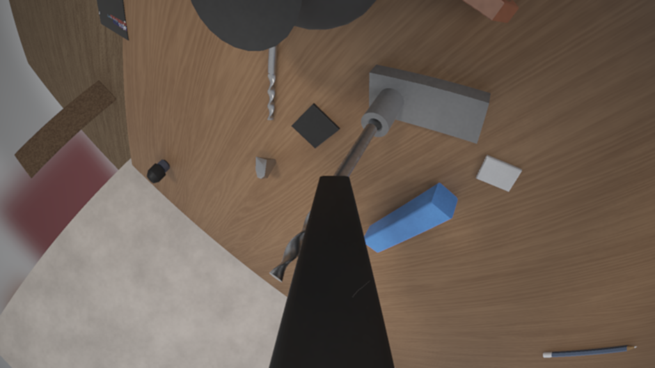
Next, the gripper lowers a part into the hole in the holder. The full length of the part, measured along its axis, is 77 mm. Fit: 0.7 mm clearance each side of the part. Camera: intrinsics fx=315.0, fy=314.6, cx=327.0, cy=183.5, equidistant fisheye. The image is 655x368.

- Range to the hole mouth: 14.8 cm
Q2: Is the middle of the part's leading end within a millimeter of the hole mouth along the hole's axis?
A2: No
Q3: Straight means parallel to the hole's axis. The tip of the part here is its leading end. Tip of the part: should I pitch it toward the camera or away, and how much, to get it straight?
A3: Away, 1.9°
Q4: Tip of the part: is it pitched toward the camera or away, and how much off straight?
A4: Toward, 1.9°
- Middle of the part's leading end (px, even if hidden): (371, 127)
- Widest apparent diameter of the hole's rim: 14 px
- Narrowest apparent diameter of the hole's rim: 10 px
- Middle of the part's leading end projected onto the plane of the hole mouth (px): (376, 120)
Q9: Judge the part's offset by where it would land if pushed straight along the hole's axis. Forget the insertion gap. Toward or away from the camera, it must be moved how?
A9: Away from the camera
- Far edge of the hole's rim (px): (371, 129)
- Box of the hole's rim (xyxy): [368, 119, 381, 130]
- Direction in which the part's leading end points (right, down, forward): [0.47, -0.71, 0.53]
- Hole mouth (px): (374, 125)
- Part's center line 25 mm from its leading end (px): (347, 165)
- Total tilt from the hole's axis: 2.0°
